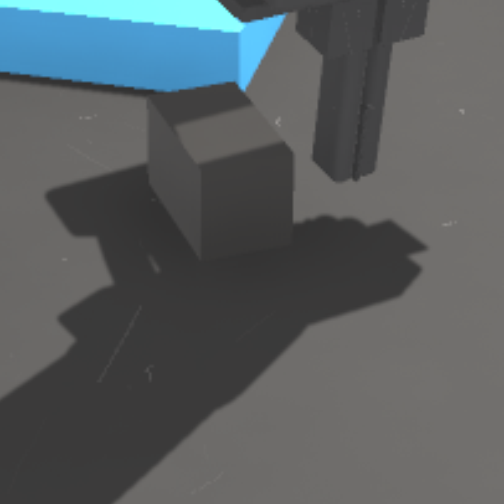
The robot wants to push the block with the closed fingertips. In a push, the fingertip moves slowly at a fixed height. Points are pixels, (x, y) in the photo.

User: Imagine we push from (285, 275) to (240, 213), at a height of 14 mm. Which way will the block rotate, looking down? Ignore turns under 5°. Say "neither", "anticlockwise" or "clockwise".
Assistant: neither
